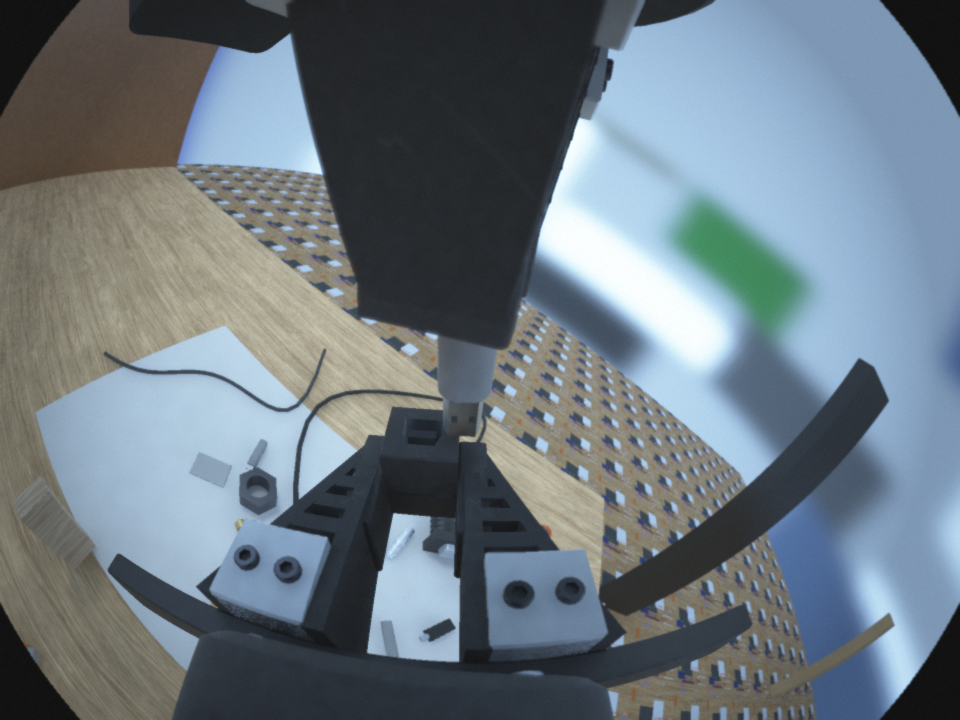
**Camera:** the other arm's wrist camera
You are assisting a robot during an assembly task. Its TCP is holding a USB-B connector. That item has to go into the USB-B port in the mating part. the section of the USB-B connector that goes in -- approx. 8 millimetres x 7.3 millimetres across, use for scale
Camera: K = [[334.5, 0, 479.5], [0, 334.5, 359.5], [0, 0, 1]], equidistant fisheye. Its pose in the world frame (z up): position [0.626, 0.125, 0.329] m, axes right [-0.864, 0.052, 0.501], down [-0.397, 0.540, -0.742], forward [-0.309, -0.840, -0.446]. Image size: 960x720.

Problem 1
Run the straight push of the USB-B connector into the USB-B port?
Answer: Not yet. Swing the USB-B connector's rear end 5° further from the camera, pivoting on its tip. Twist it 2° clockwise, as seen from its rear end. Shift the USB-B connector 8.6 mm to the left. Then guide it straight in.
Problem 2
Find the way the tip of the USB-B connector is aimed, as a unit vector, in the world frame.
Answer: [-0.43, -0.10, -0.90]
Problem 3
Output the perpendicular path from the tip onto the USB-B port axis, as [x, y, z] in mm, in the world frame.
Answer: [7.8, -0.2, -3.7]
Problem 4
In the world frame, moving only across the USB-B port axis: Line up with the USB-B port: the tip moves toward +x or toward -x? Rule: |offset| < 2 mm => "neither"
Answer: +x
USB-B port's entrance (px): (422, 431)
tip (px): (461, 424)
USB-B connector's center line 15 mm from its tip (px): (465, 371)
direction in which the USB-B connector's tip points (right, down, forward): [-0.08, 0.78, 0.62]
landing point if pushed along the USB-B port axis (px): (461, 433)
